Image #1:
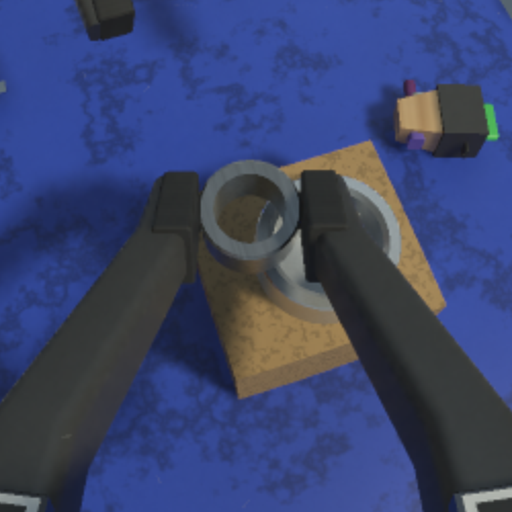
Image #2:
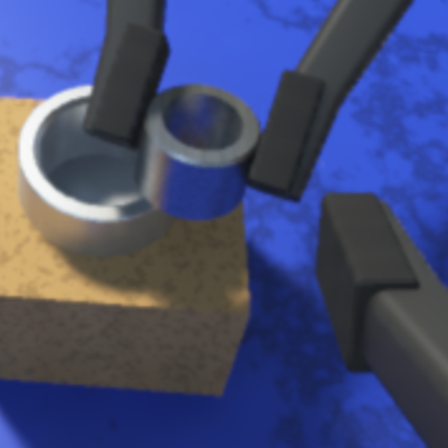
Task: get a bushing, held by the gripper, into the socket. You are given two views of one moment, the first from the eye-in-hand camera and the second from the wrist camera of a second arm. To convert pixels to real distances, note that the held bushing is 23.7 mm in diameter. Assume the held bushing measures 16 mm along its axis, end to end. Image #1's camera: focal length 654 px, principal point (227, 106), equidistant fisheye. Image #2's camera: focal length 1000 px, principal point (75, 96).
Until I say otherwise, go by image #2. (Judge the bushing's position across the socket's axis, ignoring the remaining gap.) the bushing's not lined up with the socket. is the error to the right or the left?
to the right
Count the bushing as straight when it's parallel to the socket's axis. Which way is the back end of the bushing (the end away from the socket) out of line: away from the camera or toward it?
Away from the camera
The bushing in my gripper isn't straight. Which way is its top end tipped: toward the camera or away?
Away from the camera.
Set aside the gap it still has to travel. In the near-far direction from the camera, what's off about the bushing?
It's too near the camera.
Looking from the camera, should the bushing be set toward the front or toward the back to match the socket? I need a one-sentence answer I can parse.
It should be set toward the back.
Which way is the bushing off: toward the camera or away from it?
Toward the camera, 6.4 mm.
